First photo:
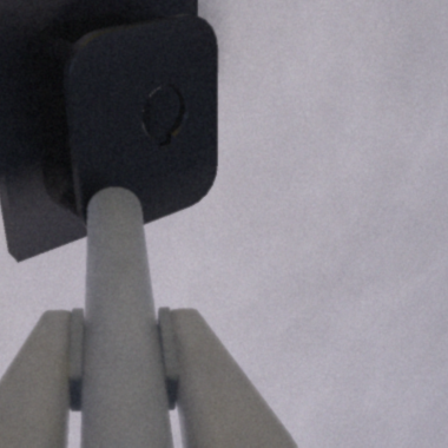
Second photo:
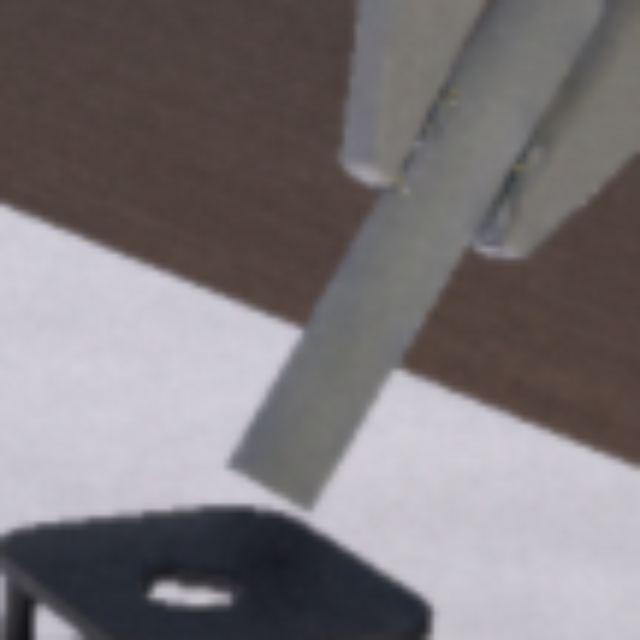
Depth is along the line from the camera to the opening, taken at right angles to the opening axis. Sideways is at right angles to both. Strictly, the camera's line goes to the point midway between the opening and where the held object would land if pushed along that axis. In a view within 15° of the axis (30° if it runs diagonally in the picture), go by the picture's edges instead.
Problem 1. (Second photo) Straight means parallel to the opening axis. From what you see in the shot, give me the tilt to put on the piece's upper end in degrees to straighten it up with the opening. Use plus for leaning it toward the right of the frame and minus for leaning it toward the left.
-27°
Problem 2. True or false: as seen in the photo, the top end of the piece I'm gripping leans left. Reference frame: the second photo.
False
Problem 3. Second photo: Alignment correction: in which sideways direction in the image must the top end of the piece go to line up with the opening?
Left
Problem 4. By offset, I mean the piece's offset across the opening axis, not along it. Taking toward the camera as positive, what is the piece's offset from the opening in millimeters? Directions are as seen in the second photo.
-27.9 mm
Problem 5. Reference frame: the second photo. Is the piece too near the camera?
No
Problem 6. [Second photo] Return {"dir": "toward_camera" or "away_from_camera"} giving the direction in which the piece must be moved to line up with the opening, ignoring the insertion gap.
{"dir": "toward_camera"}
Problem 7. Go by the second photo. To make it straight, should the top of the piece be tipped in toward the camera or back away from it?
It should be tipped 17 degrees in toward the camera.
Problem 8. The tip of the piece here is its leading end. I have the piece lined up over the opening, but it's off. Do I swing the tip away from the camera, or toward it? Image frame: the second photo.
Away from the camera.
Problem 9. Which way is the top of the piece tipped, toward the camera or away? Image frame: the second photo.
away
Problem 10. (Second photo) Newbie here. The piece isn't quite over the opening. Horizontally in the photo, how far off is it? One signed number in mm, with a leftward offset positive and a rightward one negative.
-9.8 mm
